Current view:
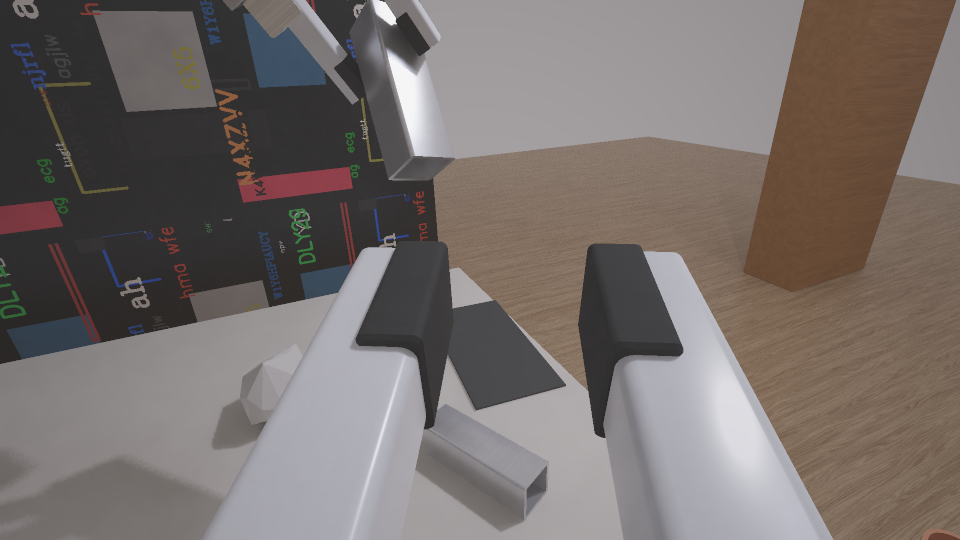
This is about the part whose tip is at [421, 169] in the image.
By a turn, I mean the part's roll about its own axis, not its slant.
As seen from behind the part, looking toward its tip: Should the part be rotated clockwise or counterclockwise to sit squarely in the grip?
Counterclockwise
